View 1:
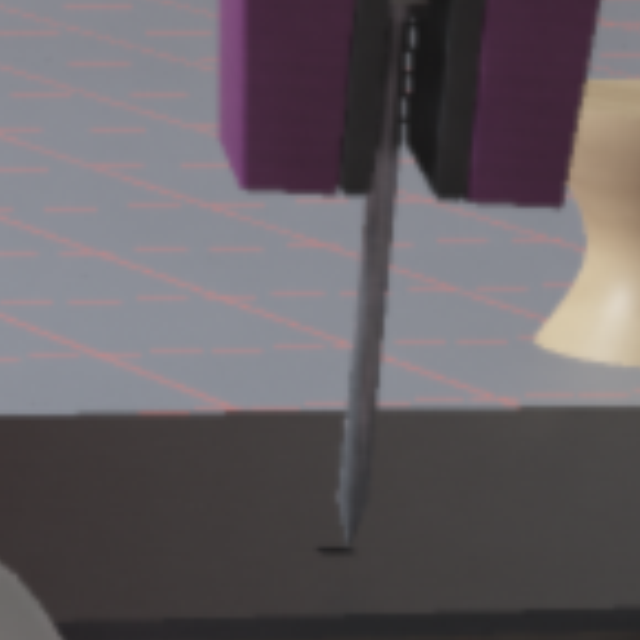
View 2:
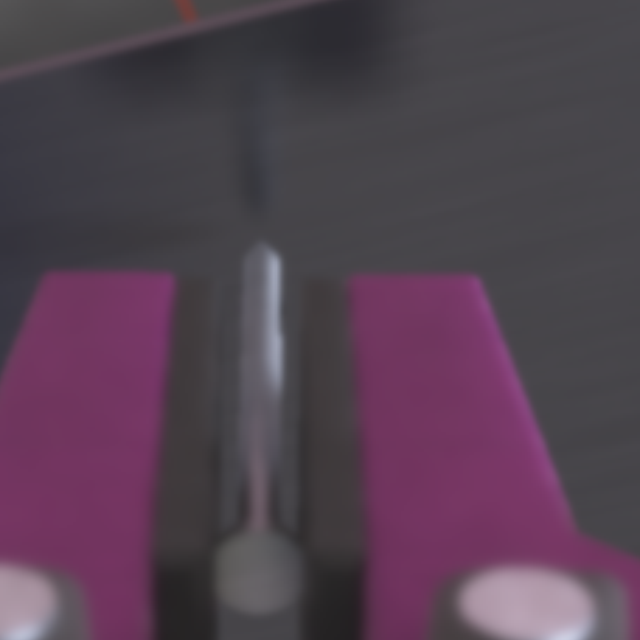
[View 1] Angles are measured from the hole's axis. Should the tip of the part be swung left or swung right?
It should be swung right.

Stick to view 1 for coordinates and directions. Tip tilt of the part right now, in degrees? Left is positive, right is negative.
+2°

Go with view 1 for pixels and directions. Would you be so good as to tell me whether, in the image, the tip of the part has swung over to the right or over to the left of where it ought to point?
It has swung 2° over to the left.

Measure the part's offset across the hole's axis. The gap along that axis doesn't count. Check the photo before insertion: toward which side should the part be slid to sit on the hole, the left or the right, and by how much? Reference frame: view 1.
The left, 0.9 mm

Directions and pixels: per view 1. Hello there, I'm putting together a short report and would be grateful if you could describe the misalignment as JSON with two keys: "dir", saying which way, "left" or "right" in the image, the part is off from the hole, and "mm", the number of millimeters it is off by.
{"dir": "right", "mm": 0.9}

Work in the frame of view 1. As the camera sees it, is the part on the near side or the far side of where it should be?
the near side

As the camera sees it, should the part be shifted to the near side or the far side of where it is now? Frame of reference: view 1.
the far side

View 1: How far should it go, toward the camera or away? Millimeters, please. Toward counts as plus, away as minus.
-5.5 mm

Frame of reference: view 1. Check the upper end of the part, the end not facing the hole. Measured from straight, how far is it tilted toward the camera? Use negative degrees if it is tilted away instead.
5°

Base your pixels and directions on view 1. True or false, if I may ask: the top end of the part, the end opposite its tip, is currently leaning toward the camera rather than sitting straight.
True

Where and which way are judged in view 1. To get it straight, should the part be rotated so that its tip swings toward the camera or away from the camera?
Toward the camera
